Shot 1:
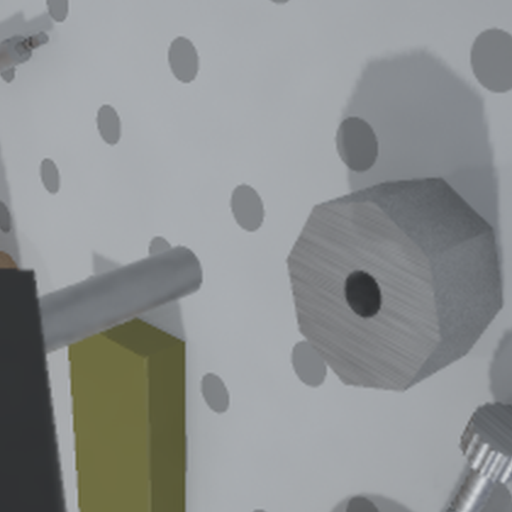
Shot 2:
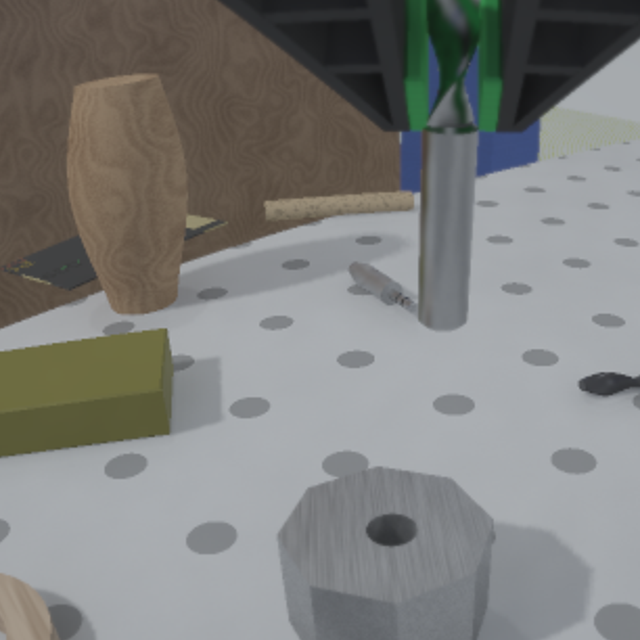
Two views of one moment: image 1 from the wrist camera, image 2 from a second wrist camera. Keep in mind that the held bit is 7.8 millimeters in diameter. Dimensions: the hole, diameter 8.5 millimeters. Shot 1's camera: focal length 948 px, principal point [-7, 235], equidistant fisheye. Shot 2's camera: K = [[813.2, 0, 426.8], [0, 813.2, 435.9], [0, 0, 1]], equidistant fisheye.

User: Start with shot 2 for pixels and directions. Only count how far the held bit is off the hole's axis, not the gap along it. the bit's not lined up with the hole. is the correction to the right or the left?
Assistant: to the left
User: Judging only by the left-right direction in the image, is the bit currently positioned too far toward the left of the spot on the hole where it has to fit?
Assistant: No
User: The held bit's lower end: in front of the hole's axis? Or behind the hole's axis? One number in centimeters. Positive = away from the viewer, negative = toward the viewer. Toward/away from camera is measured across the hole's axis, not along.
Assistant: +1.20
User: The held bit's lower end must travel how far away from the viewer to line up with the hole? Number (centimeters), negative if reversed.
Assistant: -1.20
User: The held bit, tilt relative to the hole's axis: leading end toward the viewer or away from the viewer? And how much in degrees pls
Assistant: away, 5 deg
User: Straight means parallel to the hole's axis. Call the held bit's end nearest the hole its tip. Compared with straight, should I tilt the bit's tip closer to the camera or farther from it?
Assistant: Closer to the camera.
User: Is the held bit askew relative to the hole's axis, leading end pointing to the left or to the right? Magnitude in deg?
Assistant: left, 1 deg
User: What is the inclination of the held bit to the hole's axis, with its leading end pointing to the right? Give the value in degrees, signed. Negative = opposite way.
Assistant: -1
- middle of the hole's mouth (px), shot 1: [362, 294]
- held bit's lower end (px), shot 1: [187, 268]
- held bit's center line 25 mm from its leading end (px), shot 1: [62, 317]
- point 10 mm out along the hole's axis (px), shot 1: [324, 310]
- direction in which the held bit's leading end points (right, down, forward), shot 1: [0.82, -0.26, 0.51]
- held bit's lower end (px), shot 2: [442, 321]
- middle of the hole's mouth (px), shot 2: [391, 529]
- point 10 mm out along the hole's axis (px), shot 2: [390, 479]
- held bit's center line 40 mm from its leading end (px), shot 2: [452, 66]
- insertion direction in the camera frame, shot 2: [0.00, 0.84, 0.54]
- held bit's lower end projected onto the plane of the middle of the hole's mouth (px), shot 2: [439, 486]
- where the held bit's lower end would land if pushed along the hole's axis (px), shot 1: [322, 222]
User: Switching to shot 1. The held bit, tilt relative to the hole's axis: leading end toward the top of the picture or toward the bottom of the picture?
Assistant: up
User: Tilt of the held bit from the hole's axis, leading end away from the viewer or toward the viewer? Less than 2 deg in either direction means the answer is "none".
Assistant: away
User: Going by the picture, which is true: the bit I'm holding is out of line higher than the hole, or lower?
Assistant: higher
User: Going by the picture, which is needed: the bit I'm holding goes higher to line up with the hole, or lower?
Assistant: lower
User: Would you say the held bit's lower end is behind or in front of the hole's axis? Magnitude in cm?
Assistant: behind, 0.30 cm
